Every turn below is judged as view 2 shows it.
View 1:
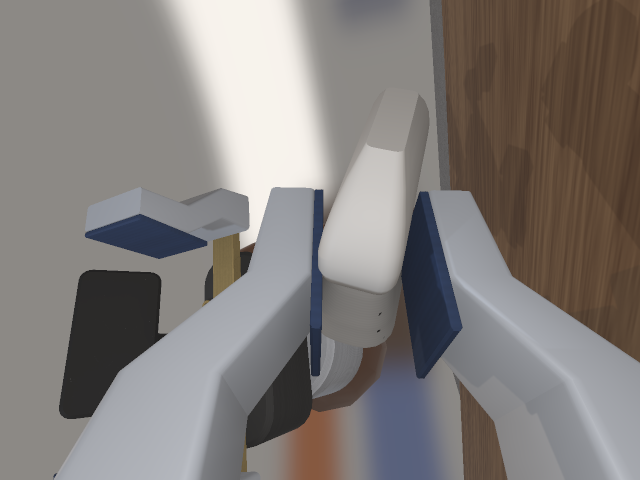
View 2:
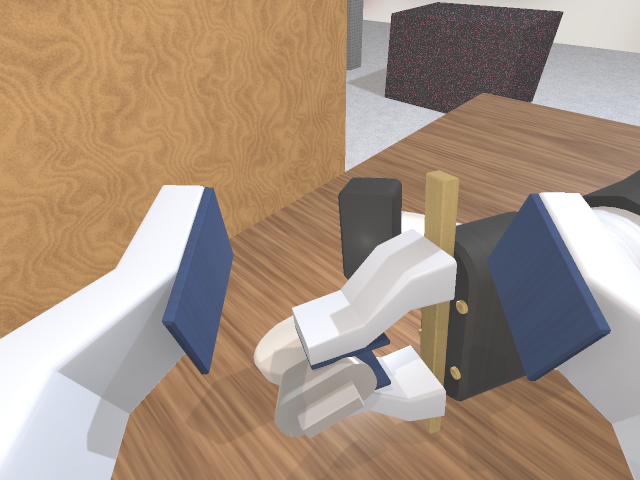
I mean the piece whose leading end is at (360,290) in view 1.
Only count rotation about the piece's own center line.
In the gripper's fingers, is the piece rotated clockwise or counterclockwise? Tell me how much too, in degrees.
counterclockwise, 16.2°
